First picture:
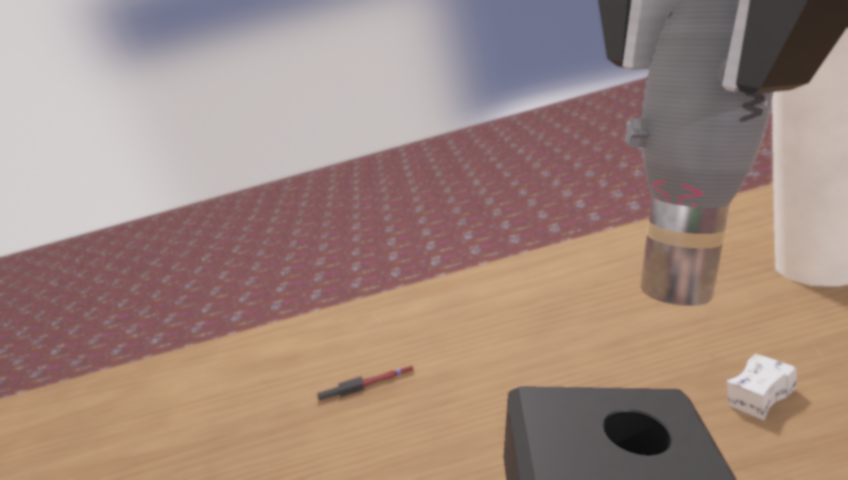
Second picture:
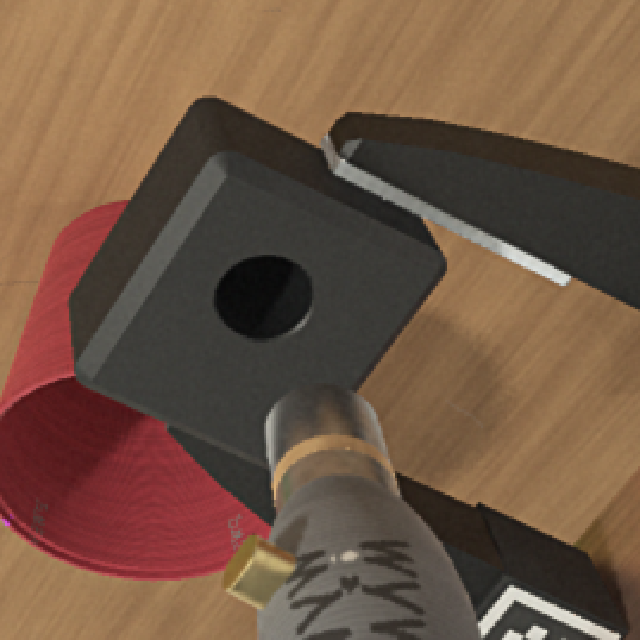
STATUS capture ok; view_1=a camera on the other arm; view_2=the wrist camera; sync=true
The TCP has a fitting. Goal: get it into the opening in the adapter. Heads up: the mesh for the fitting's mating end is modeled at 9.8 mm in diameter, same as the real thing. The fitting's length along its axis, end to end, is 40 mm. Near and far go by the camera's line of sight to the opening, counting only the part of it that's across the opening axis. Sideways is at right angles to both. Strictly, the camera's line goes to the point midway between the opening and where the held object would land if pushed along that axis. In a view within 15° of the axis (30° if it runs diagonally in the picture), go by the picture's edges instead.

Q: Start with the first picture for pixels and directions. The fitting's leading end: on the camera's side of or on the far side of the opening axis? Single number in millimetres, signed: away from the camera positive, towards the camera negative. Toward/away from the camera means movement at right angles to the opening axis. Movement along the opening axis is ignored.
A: 1.2

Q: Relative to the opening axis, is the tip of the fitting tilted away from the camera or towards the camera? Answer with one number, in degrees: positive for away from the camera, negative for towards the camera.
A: -6

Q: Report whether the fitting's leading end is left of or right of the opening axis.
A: right

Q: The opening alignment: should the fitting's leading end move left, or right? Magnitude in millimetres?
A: left, 1.6 mm

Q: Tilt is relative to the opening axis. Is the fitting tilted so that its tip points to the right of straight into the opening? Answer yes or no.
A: yes
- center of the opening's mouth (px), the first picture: (637, 431)
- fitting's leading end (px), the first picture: (675, 292)
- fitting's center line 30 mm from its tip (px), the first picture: (709, 74)
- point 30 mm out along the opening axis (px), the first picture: (668, 261)
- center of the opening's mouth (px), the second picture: (264, 299)
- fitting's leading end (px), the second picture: (321, 429)
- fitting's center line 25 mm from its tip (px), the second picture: (364, 625)
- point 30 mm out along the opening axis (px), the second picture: (326, 485)
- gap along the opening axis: 24.9 mm
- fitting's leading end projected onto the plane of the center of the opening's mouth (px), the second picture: (270, 283)
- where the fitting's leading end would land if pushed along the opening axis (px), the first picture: (648, 429)

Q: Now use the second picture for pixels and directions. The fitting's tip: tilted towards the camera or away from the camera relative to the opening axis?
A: away

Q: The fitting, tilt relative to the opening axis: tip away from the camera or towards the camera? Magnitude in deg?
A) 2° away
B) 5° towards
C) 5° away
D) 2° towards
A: C
